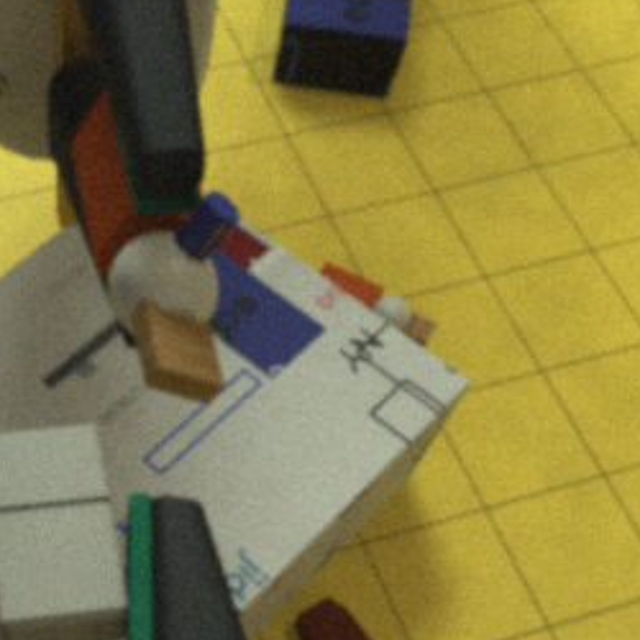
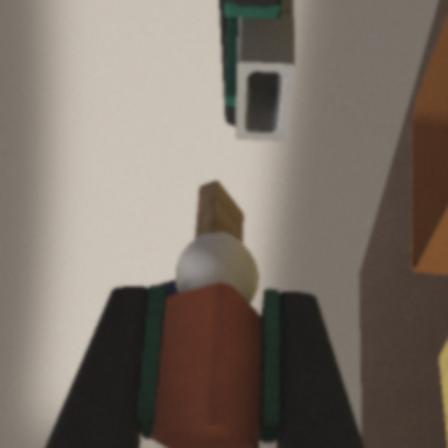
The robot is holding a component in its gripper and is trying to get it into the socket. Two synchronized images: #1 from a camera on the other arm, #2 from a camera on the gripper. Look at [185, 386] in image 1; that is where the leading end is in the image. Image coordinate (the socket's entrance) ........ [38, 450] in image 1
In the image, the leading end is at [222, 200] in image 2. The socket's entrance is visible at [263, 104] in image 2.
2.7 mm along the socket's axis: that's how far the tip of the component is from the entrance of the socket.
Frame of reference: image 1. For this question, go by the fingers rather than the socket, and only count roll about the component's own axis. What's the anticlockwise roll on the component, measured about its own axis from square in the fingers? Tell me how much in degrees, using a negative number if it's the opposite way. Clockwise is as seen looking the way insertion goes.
+29.9
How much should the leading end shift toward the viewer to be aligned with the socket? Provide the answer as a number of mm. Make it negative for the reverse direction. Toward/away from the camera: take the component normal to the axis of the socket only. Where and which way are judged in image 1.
-3
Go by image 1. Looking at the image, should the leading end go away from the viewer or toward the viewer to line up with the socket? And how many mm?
3 mm away
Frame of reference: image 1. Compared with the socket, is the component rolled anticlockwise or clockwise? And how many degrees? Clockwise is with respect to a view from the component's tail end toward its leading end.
29.9 degrees anticlockwise
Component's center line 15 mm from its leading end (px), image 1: [164, 293]
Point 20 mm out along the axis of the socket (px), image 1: [21, 328]
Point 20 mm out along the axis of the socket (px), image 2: [262, 211]
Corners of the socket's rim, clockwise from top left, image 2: [248, 71], [283, 73], [277, 133], [245, 132]
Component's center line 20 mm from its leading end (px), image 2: [216, 299]
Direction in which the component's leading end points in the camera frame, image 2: [0.03, -0.90, 0.43]
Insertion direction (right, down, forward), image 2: [0.02, -0.90, 0.43]
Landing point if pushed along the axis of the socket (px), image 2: [222, 188]
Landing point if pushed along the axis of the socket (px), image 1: [189, 404]
